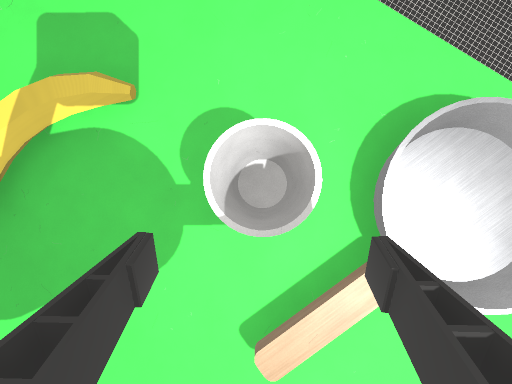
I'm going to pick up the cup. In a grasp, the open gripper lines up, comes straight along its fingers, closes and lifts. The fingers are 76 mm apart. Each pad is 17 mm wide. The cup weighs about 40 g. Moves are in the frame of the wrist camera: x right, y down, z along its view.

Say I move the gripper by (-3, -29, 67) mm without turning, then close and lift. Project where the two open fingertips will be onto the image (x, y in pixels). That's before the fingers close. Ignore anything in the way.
(189, 180) and (319, 181)

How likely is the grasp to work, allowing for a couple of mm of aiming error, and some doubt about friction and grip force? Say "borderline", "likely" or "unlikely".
likely
